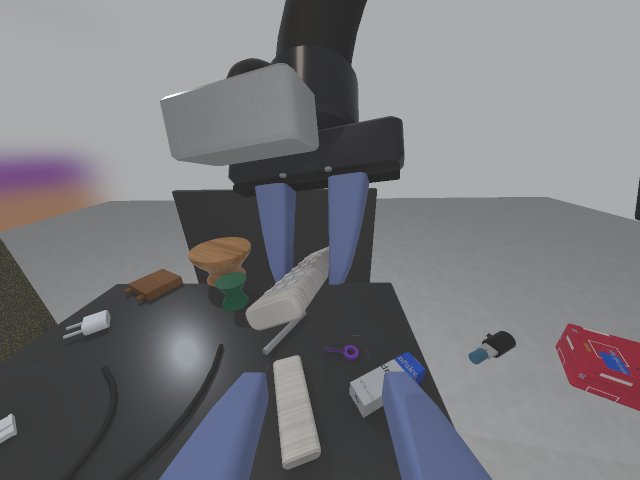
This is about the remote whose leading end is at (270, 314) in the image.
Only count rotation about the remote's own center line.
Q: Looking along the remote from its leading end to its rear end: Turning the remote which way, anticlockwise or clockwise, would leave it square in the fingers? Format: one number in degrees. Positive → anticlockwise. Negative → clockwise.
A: -20
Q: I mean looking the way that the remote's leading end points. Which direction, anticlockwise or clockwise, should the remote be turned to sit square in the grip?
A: anticlockwise
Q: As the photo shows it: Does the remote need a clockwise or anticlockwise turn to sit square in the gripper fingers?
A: clockwise
